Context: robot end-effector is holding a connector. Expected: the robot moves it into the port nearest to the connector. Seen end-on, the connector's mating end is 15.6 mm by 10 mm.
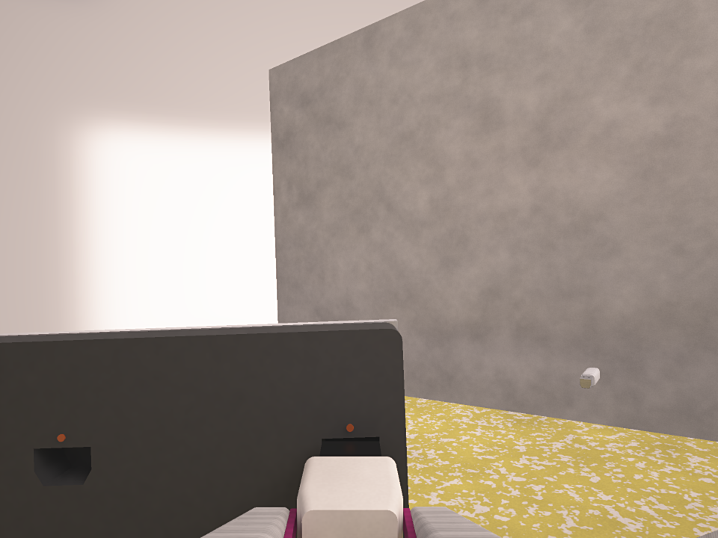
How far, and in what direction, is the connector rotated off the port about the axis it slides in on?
2 degrees clockwise
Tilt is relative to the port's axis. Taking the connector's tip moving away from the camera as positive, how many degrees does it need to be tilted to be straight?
2°
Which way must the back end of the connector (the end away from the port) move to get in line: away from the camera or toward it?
Toward it
